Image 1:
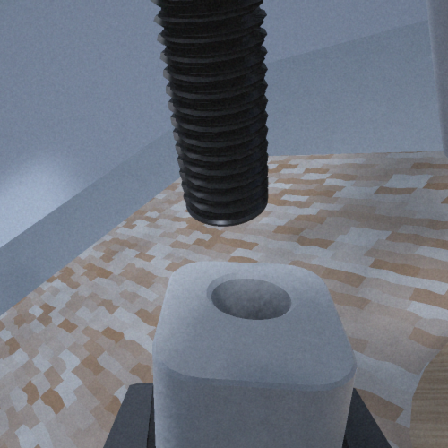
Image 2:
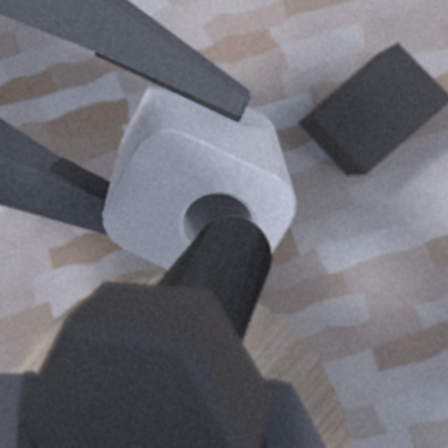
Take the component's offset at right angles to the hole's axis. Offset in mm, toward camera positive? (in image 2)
3.6 mm
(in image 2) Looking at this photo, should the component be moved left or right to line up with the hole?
It should be moved left.
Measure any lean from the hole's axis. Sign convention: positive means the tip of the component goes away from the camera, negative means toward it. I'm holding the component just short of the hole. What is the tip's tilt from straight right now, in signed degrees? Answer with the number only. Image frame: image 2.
14
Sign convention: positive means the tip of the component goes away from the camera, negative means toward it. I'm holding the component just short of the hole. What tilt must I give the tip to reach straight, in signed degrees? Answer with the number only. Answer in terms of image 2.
-14
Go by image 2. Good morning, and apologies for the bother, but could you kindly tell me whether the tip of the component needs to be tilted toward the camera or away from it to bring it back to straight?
Toward
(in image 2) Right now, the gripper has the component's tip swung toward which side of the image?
Right
